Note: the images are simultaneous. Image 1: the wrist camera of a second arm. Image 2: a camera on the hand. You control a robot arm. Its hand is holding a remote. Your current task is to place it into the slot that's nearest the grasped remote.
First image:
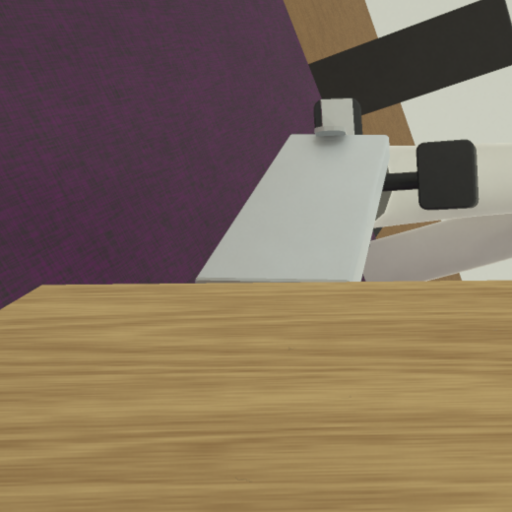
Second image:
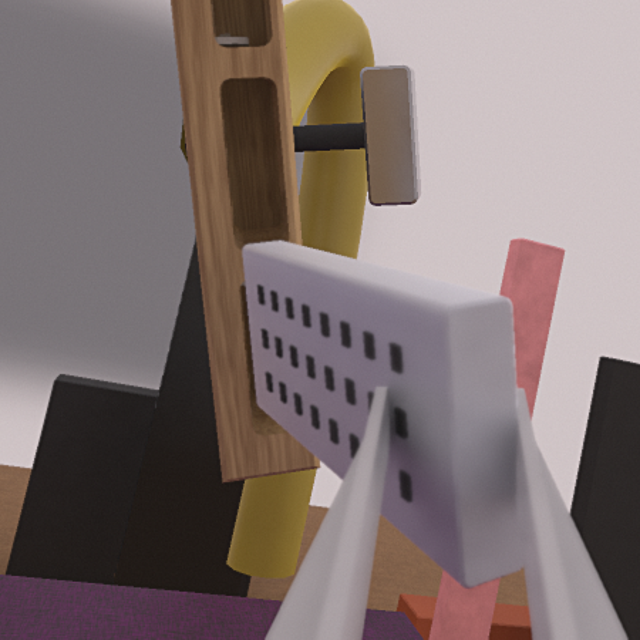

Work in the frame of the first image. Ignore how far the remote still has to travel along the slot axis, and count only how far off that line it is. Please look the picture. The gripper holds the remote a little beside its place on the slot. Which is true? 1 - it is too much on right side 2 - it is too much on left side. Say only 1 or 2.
1
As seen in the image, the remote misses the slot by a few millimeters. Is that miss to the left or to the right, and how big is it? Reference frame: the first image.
To the right, 15.6 mm
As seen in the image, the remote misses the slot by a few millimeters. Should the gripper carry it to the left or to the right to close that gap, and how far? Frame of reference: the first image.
To the left, 15.6 mm
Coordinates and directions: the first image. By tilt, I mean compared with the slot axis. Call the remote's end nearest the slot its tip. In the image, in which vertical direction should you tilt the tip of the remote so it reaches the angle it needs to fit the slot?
Up
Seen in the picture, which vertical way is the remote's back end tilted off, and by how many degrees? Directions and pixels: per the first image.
Up, 15°
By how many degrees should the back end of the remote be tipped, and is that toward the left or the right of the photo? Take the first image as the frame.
4°, toward the left.
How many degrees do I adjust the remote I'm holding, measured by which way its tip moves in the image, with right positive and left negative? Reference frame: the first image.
4°
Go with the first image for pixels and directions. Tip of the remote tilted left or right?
Left
